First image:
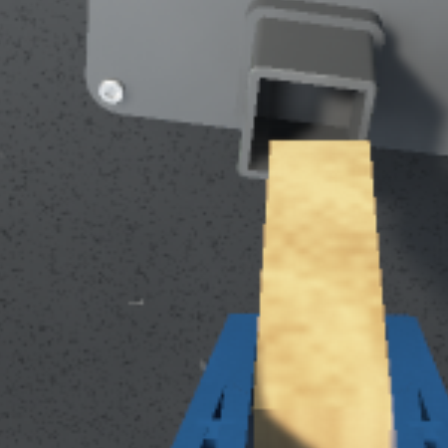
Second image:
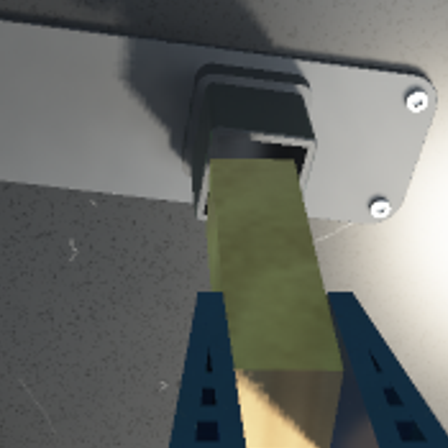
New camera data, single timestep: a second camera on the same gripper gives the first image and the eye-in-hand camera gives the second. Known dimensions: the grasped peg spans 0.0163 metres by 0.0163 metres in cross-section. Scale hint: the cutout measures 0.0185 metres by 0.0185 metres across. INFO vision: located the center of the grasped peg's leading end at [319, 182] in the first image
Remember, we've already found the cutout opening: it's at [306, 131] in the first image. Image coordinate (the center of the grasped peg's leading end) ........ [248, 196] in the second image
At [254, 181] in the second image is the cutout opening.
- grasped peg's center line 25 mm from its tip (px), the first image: [320, 270]
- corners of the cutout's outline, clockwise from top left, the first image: [259, 77], [366, 91], [350, 182], [247, 169]
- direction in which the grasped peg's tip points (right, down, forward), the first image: [-0.01, -0.52, 0.85]
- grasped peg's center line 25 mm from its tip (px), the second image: [259, 266]
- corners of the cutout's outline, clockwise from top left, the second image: [219, 136], [308, 147], [287, 224], [203, 214]
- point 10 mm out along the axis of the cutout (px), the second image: [259, 206]
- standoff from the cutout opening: 11.8 mm
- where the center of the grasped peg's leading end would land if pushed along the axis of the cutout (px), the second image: [243, 167]
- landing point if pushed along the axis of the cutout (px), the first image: [320, 148]
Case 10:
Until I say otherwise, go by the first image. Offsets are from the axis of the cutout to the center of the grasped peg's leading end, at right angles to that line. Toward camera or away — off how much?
3.3 mm away from the camera.
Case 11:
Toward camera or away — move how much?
3.3 mm toward the camera.
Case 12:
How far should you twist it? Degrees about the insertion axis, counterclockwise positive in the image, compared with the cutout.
-8
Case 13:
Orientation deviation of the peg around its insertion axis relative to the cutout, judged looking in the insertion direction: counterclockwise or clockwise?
counterclockwise
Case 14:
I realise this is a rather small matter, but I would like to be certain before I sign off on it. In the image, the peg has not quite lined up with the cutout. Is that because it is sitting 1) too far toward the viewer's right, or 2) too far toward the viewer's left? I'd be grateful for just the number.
1
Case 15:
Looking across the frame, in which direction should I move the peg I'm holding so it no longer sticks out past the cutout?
To the left.
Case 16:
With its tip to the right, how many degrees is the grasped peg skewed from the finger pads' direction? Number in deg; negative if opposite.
-1
